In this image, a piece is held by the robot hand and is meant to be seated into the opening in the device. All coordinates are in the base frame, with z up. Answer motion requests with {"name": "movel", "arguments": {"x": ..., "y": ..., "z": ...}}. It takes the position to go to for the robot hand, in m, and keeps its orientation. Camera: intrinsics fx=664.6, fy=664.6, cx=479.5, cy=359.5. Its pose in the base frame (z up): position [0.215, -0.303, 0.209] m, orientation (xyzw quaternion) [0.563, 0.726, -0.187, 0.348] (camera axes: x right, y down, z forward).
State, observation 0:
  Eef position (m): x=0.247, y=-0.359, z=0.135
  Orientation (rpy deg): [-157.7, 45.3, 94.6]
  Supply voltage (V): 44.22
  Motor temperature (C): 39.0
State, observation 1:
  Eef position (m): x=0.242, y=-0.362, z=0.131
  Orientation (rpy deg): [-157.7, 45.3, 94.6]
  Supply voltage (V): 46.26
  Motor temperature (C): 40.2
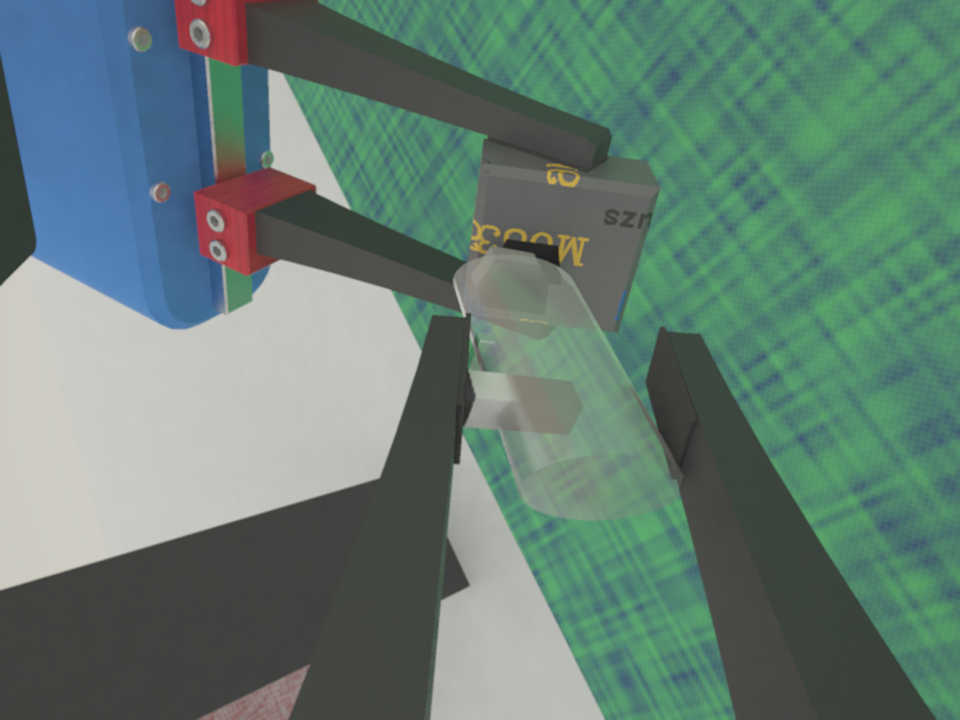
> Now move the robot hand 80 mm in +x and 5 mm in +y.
{"name": "movel", "arguments": {"x": 0.322, "y": -0.357, "z": 0.131}}

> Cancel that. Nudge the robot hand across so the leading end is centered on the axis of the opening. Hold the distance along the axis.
{"name": "movel", "arguments": {"x": 0.242, "y": -0.359, "z": 0.128}}

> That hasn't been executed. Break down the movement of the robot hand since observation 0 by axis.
x=-0.005, y=-0.003, z=-0.004
